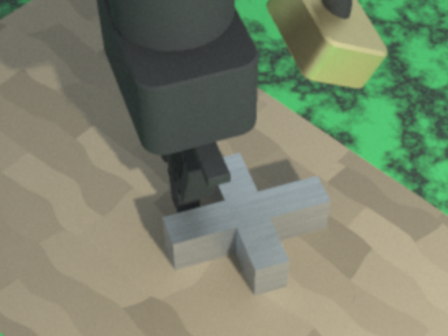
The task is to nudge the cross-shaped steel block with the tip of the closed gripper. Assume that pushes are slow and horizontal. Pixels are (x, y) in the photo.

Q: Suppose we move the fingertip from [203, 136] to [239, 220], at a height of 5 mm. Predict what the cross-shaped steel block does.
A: It slides along with almost no turn.
